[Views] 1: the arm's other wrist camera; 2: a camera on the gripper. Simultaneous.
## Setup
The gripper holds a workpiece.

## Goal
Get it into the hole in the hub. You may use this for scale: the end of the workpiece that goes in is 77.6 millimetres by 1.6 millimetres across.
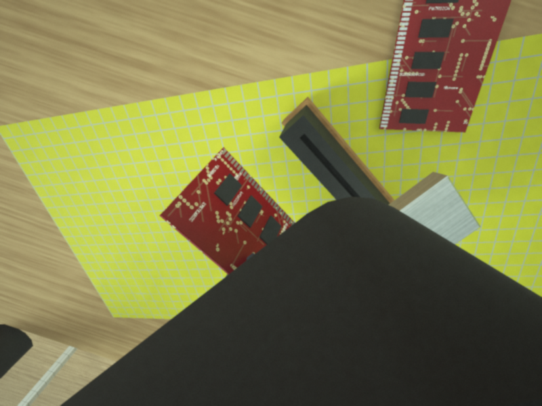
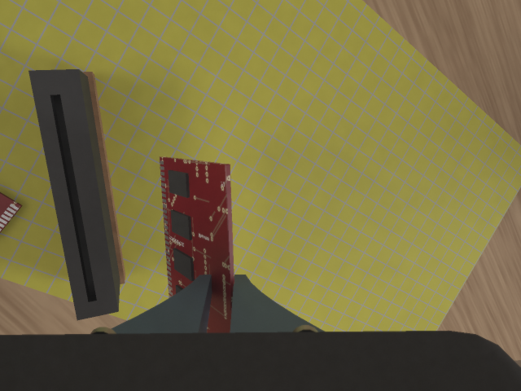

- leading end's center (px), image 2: (168, 257)
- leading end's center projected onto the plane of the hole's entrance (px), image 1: (279, 195)
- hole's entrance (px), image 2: (75, 205)
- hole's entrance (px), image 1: (352, 193)
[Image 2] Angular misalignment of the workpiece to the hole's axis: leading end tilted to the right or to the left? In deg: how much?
17° left
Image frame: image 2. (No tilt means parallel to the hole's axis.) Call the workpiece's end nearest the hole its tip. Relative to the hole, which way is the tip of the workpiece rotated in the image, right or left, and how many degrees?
Left, 17 degrees
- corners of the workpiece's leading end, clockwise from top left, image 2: (159, 161), (163, 161), (175, 345), (172, 347)
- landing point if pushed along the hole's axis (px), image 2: (165, 248)
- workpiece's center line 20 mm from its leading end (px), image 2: (191, 273)
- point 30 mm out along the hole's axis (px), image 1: (359, 224)
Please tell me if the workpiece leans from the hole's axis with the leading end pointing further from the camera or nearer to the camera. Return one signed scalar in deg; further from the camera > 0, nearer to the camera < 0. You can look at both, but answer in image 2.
5
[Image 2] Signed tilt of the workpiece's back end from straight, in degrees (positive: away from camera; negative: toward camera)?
-5°
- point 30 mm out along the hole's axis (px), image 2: (61, 228)
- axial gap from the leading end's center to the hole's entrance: 10.3 mm
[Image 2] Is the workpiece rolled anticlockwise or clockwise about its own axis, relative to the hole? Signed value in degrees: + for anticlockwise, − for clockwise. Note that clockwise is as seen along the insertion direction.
-4
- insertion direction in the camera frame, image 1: [0.16, -0.47, 0.87]
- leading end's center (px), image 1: (277, 204)
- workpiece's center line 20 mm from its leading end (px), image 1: (262, 232)
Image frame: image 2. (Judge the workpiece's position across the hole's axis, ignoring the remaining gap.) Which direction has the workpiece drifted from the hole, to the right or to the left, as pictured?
It has drifted to the right.
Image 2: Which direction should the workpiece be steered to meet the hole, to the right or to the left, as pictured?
It should be steered to the left.
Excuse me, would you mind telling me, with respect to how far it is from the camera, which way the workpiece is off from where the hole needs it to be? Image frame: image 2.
Too far from the camera
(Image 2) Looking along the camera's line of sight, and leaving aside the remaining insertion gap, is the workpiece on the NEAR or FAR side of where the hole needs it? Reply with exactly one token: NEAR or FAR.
FAR
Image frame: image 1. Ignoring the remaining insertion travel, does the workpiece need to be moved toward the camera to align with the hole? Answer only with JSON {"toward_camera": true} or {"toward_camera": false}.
{"toward_camera": true}
